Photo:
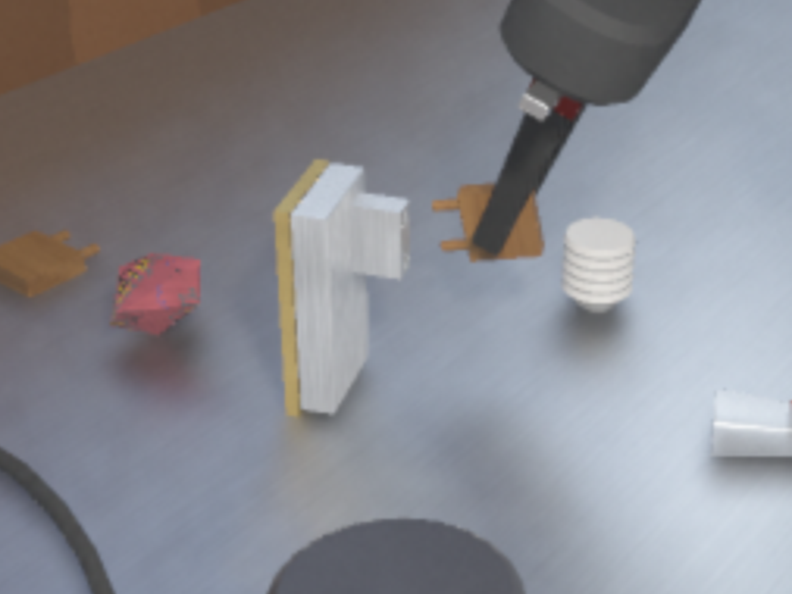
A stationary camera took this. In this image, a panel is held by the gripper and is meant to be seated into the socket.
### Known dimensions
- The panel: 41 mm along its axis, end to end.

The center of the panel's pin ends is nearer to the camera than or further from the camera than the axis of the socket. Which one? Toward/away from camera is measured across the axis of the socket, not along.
further
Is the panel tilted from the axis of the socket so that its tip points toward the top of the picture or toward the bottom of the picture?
down
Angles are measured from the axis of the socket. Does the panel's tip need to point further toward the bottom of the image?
No
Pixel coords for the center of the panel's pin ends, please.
(437, 226)
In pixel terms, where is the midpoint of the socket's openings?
(405, 239)
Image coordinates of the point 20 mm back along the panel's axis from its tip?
(485, 222)
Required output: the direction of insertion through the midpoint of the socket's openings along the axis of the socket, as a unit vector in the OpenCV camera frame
[-0.99, -0.15, 0.05]
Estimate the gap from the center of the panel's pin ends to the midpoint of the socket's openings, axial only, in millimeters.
2.4
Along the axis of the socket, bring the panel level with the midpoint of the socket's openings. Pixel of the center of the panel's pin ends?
(431, 225)
